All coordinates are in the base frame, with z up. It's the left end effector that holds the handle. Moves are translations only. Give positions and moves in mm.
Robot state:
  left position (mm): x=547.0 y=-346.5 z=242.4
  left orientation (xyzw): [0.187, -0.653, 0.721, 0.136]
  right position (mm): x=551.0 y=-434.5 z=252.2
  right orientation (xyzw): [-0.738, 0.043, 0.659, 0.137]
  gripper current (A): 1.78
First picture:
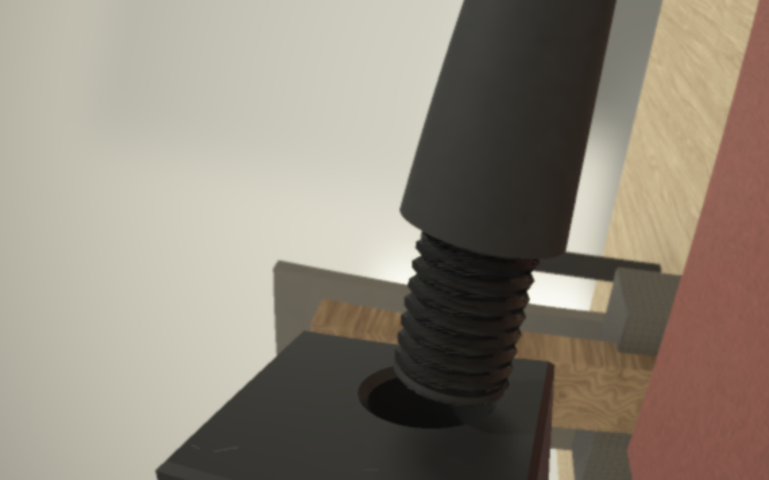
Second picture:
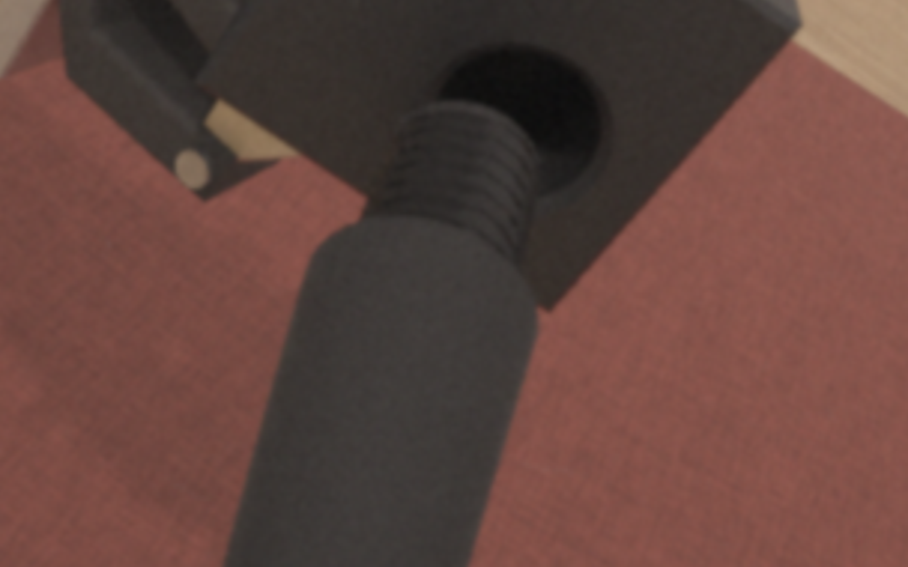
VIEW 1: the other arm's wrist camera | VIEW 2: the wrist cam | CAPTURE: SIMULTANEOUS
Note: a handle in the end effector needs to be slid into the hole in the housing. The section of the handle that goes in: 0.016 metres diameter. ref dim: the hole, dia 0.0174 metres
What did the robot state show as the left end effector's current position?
x=547.0 y=-346.5 z=242.4
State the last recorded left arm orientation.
[0.187, -0.653, 0.721, 0.136]
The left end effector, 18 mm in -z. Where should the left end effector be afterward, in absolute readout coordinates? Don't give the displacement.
x=547.0 y=-346.5 z=224.4
